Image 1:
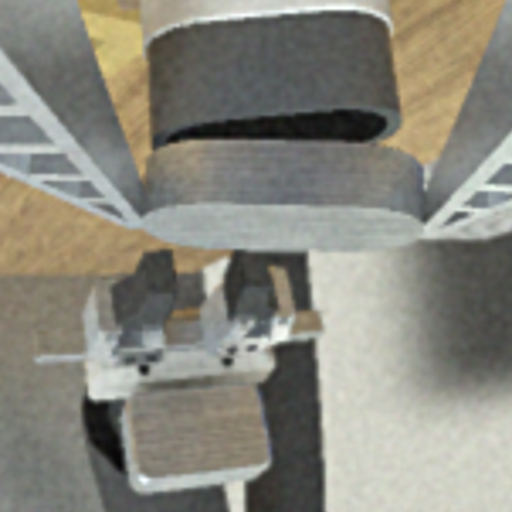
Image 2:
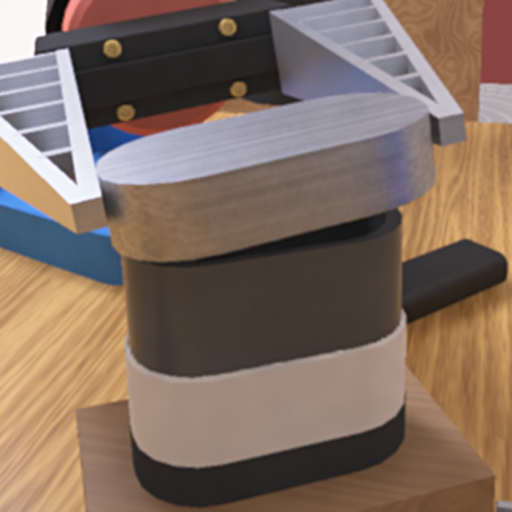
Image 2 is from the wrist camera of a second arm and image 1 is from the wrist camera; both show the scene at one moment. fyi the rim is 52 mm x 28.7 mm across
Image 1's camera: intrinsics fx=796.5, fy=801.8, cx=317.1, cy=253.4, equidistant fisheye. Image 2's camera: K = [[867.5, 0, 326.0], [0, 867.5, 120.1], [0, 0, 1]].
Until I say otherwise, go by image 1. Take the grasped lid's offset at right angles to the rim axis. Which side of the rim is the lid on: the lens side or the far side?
the far side
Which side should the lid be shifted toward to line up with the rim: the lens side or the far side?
the lens side
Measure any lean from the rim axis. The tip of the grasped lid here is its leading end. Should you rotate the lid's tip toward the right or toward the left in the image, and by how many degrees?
Toward the left, 7°
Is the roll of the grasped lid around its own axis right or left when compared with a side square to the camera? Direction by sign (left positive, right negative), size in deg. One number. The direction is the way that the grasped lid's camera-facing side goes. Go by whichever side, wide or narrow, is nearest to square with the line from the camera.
0
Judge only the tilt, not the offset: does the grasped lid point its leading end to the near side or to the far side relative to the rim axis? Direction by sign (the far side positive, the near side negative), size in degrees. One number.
4
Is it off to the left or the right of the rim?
right
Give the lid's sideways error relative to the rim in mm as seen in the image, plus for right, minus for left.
+0.9 mm
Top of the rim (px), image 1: (276, 136)
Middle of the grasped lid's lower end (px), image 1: (284, 170)
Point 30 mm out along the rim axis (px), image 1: (291, 281)
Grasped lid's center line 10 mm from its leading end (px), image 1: (283, 216)
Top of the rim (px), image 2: (264, 223)
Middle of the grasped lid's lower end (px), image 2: (276, 202)
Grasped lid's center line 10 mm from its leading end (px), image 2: (267, 149)
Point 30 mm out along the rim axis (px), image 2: (259, 63)
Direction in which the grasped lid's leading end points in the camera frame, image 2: [0.15, 0.96, 0.25]
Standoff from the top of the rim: 5.8 mm
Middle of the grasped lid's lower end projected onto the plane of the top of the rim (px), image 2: (277, 233)
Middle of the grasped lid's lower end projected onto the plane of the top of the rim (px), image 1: (281, 144)
